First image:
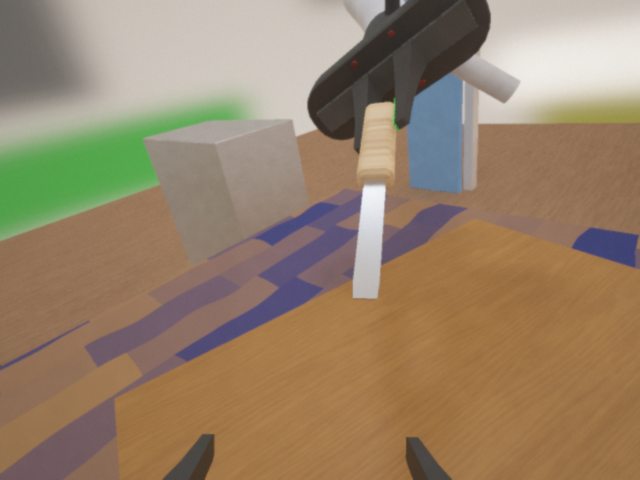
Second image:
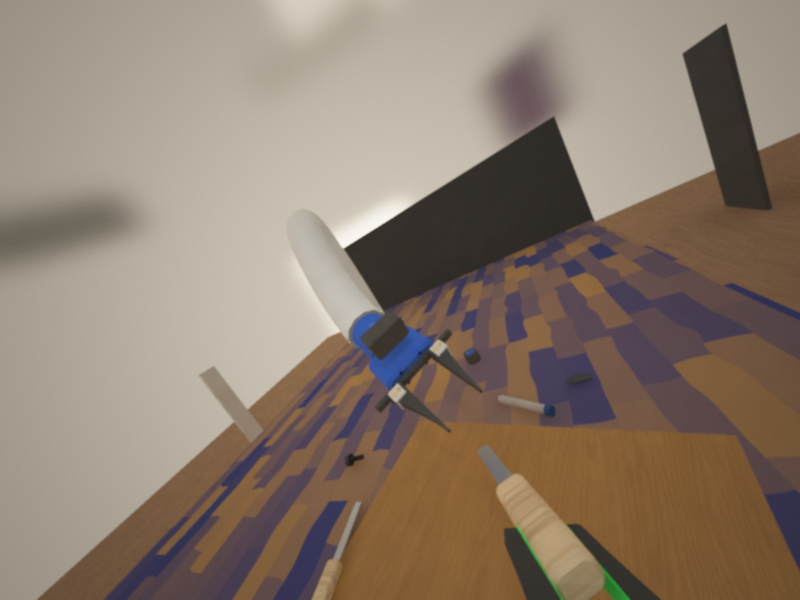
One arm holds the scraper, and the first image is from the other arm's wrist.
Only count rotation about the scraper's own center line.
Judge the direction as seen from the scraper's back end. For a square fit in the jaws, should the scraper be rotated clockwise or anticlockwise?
clockwise
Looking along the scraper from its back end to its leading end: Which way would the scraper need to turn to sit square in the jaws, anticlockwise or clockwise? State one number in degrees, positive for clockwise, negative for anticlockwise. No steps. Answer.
31
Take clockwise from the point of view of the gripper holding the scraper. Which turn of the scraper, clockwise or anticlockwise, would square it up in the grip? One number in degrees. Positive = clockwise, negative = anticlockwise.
31
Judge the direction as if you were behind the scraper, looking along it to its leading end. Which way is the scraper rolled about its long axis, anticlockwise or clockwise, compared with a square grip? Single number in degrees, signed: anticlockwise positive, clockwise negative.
31
